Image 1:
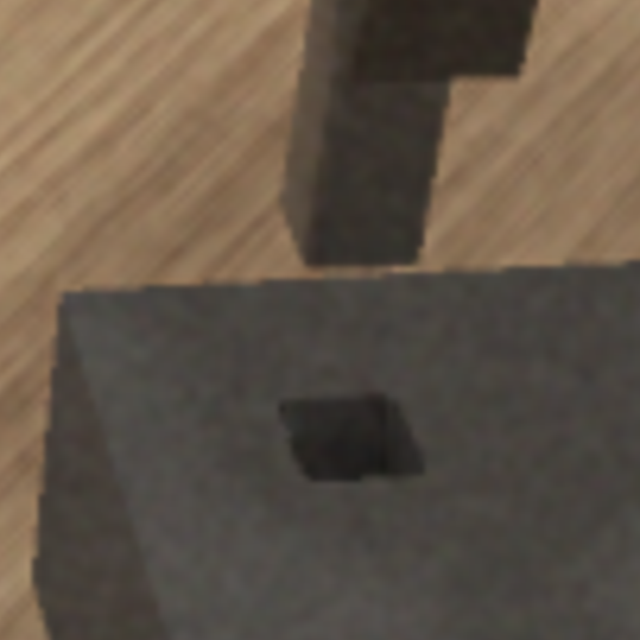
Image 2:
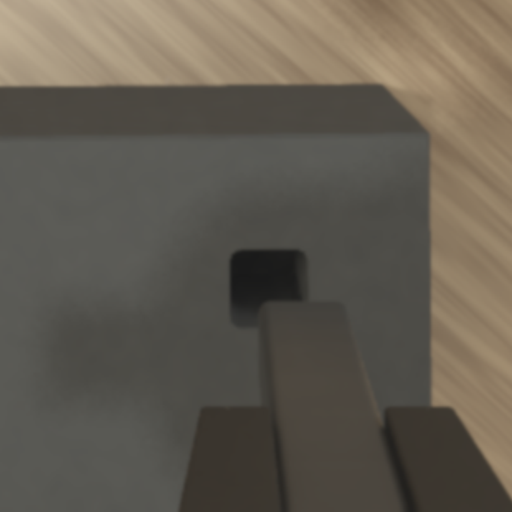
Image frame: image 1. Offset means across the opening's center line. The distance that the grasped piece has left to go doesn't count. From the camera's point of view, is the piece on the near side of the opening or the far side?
The far side.
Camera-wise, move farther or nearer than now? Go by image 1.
Nearer
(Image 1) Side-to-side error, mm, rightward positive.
-3 mm
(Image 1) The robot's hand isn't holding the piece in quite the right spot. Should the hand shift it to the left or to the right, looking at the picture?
It should shift it to the right.
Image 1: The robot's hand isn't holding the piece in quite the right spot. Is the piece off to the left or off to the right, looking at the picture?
It's off to the left.
